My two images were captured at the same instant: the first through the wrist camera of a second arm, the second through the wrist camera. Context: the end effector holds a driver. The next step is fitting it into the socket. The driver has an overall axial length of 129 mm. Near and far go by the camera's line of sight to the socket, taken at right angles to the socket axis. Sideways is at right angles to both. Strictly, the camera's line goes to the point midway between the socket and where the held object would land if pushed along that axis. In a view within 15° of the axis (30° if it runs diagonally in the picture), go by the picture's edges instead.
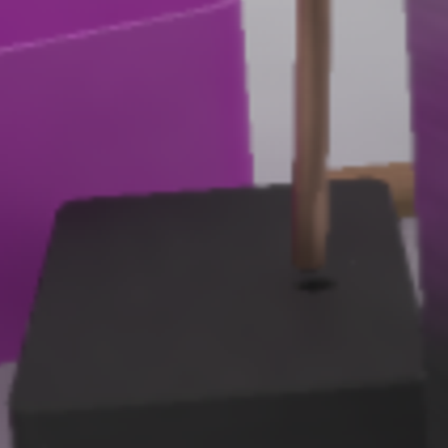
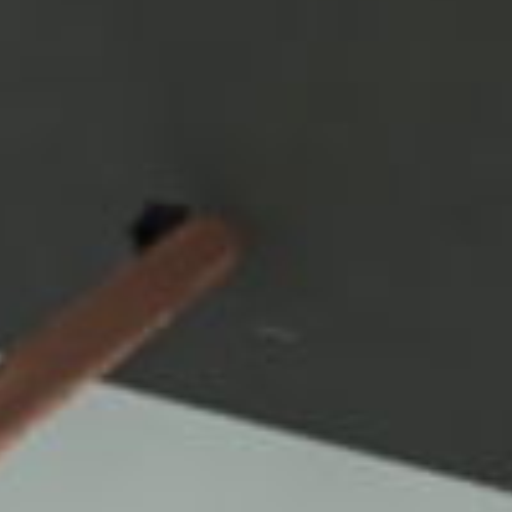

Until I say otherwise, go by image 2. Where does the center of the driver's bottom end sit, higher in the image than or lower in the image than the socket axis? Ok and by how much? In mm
lower, 2.0 mm
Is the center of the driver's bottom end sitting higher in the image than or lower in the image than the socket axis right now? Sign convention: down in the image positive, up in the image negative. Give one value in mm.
2.0
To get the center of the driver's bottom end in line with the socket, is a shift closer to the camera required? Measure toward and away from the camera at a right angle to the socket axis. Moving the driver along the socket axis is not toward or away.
no
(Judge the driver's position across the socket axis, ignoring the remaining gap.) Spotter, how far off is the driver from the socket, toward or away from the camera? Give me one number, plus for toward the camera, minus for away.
+3.5 mm
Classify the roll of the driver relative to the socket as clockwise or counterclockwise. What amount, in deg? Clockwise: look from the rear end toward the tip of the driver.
counterclockwise, 18 degrees
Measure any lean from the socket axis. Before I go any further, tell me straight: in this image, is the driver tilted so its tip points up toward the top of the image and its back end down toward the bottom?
Yes
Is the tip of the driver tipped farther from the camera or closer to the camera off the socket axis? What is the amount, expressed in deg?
closer, 3 degrees
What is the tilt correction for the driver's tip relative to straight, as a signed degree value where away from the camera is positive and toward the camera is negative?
+3°
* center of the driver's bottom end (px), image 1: (308, 266)
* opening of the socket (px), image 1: (315, 284)
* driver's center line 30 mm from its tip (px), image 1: (313, 27)
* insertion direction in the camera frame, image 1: [0.05, 0.97, 0.23]
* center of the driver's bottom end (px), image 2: (212, 242)
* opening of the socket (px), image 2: (161, 236)
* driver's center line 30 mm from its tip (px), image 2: (38, 376)
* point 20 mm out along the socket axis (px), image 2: (53, 293)
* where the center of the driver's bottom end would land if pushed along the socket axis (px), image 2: (217, 239)
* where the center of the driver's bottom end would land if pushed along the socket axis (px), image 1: (308, 275)
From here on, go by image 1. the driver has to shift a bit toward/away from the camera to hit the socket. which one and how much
toward, 4.0 mm
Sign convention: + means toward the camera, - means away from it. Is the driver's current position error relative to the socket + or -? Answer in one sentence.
The error is -.
